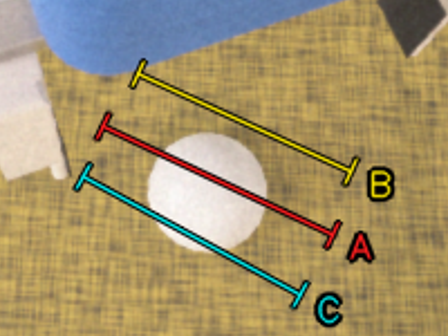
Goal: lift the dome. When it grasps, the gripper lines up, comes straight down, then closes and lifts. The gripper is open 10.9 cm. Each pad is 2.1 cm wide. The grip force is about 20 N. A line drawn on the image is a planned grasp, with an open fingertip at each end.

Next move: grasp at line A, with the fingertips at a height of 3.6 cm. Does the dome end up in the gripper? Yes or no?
No
